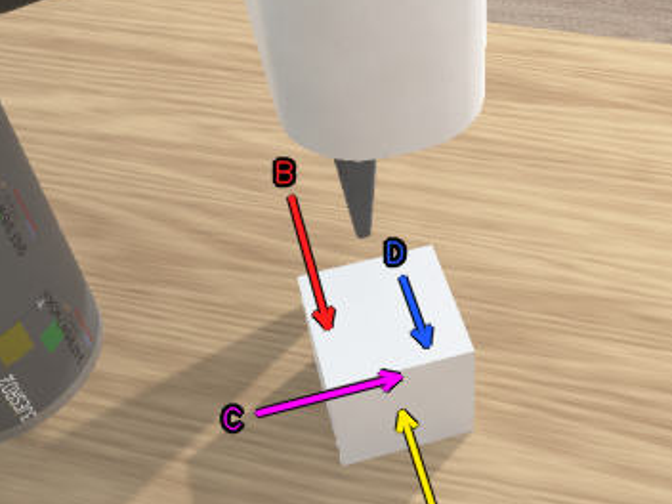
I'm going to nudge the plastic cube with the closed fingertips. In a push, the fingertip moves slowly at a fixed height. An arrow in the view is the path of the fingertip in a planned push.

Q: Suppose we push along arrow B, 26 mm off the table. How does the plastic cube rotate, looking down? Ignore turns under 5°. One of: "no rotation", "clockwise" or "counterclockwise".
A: counterclockwise
